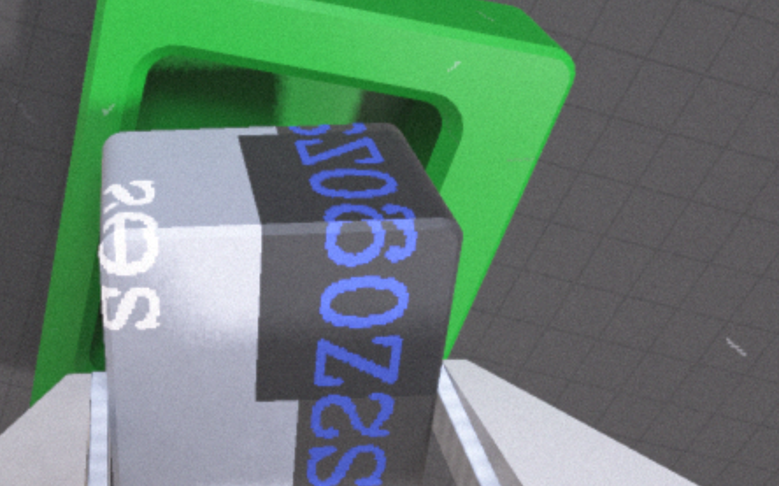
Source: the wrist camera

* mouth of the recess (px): (253, 258)
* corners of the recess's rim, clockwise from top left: (151, 56), (455, 112), (334, 419), (84, 381)
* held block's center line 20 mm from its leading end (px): (268, 398)
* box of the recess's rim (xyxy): [84, 56, 455, 419]
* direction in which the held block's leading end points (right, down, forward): [-0.03, -0.50, 0.87]
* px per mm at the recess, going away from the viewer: 6.3
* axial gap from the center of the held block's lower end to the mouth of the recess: 5 mm
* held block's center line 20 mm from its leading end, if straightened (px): (260, 400)
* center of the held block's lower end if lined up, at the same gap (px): (256, 279)
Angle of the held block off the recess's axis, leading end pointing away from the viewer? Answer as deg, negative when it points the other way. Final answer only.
0
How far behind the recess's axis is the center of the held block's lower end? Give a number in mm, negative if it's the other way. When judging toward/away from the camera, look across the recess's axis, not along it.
2
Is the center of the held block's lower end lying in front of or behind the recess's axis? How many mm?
behind, 2 mm
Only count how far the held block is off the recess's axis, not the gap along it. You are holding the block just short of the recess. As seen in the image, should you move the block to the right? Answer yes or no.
Yes
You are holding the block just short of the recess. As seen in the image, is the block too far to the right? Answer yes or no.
No
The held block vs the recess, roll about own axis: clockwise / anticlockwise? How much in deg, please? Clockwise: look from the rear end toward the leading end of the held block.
anticlockwise, 12 degrees
